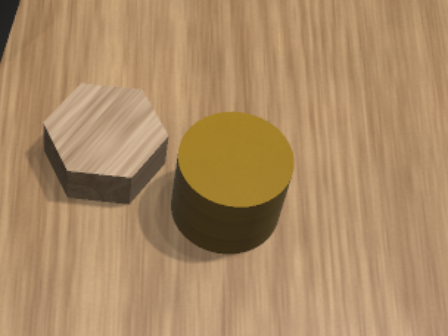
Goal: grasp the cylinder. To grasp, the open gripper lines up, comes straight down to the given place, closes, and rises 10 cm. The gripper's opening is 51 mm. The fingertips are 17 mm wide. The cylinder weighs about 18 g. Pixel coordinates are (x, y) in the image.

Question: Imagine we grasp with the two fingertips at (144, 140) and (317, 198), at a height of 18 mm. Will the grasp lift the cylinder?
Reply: Yes.
